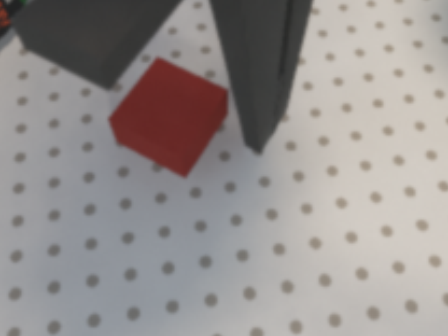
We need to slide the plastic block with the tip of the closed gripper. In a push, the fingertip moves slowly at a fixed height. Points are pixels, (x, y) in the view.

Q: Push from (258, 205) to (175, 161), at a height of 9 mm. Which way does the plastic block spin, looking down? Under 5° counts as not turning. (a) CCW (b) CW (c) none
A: b
